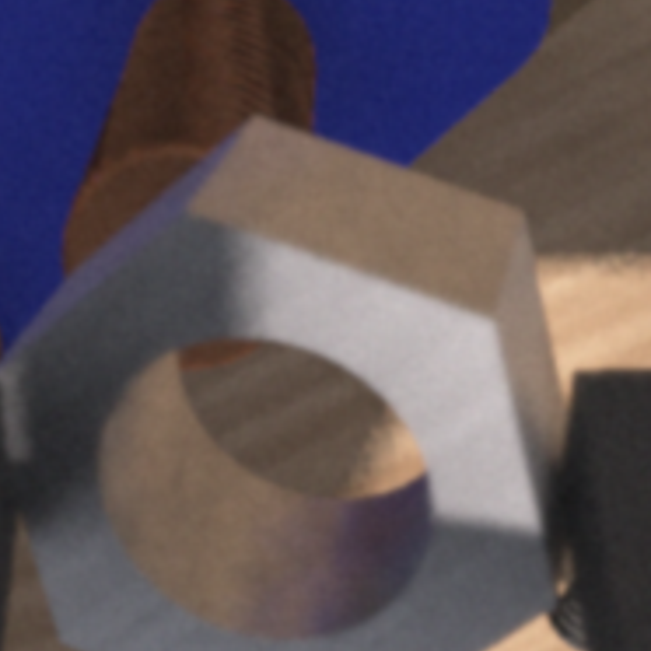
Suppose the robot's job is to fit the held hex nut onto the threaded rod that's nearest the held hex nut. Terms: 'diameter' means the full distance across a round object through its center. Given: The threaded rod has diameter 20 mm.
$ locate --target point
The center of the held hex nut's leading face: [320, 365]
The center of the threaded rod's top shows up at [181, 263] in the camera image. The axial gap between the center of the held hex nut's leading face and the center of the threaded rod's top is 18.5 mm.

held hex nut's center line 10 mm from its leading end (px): [288, 436]
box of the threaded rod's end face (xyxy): [68, 156, 295, 365]
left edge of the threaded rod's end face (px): [67, 248]
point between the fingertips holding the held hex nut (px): [287, 435]
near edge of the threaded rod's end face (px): [193, 156]
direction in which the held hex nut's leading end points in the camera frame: [0.24, -0.32, 0.92]
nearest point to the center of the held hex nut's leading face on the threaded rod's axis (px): [158, 372]
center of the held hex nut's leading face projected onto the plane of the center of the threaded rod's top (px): [324, 256]

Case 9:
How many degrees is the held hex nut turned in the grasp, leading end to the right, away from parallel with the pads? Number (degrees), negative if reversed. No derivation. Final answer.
13

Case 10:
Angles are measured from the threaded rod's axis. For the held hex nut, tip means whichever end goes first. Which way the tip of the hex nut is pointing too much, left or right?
It points too much to the right.

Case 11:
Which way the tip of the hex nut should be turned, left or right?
It should be turned to the left.

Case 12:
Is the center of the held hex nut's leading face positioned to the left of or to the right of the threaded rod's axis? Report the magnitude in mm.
11.0 mm right

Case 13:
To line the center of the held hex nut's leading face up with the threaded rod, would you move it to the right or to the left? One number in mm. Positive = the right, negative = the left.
-11.0

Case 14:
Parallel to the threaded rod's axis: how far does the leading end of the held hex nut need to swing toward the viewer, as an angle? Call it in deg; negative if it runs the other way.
-1

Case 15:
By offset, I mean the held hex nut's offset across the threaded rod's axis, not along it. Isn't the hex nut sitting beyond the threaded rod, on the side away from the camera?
No
